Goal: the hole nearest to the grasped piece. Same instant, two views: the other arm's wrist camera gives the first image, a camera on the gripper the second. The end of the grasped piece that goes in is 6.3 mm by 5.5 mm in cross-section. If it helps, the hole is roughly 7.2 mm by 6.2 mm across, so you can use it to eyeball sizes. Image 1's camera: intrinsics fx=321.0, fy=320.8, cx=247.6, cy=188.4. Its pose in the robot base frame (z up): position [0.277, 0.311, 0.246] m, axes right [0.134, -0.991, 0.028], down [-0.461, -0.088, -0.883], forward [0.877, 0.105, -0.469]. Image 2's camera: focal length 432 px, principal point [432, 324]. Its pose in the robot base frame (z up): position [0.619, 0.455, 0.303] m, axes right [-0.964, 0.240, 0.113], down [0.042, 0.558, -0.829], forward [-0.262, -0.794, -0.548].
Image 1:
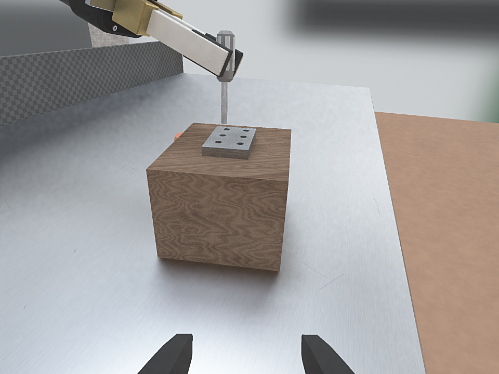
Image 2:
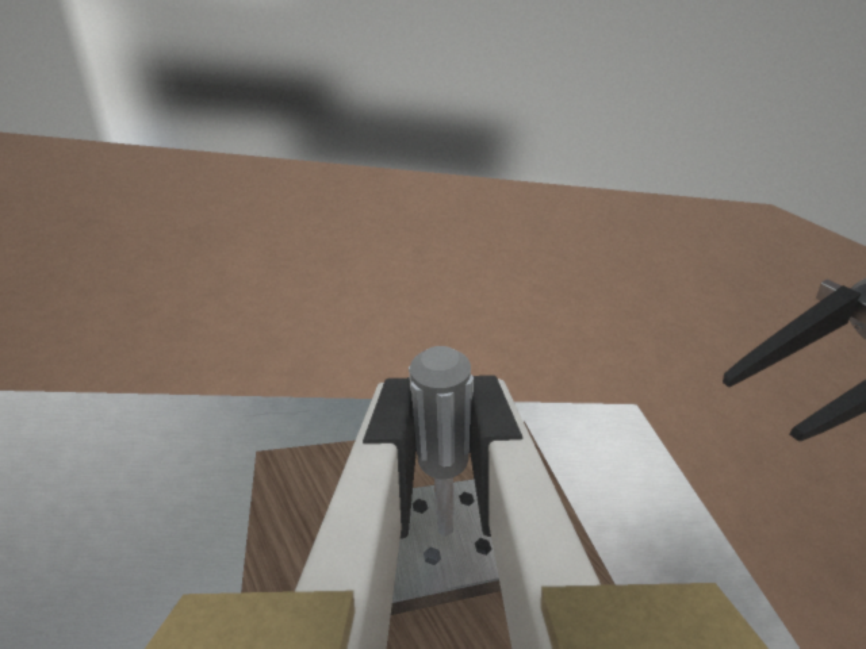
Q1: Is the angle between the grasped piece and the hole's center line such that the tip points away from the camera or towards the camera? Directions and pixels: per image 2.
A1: Away
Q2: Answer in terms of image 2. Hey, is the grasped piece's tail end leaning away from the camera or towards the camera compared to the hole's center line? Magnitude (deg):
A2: Towards, 4°
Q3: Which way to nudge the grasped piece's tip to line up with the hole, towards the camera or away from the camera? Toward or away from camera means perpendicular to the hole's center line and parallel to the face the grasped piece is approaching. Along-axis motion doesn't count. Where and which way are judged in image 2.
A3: Towards
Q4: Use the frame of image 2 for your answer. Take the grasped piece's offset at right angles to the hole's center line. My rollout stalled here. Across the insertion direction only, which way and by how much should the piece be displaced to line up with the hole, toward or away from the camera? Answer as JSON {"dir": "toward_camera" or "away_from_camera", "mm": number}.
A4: {"dir": "toward_camera", "mm": 3.7}
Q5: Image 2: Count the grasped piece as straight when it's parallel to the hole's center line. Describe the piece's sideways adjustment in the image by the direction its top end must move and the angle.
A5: Right, 8°
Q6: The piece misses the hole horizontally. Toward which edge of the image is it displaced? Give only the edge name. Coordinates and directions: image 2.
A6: right
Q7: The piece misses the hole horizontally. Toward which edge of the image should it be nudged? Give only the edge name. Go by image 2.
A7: left
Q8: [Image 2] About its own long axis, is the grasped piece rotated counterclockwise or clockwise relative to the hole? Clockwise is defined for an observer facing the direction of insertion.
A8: Clockwise
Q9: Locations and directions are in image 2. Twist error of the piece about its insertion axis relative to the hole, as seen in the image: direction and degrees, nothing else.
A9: clockwise 14°
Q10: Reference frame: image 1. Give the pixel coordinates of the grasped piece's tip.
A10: [224, 123]
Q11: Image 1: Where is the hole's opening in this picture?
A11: [222, 135]
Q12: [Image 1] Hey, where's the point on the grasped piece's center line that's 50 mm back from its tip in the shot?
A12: [225, 68]
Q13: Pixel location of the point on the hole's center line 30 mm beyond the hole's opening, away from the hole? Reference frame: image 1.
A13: [222, 105]
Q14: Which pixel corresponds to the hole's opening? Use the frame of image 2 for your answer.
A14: [432, 555]
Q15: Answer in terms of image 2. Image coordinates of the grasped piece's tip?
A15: [445, 528]
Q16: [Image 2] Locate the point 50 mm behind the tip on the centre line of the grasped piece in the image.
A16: [442, 439]
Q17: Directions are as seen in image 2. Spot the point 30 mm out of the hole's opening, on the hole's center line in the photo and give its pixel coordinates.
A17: [442, 508]
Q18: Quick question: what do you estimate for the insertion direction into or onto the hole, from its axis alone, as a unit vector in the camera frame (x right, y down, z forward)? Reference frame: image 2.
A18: [-0.11, 0.83, 0.55]
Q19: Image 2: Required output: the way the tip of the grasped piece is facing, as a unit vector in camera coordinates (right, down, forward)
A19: [0.03, 0.81, 0.58]
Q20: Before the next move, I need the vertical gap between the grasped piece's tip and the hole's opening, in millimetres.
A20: 13.2 mm
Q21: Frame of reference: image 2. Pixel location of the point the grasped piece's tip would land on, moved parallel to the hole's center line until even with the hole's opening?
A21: [440, 548]
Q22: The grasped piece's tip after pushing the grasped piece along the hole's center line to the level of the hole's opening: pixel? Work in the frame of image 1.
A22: [224, 136]
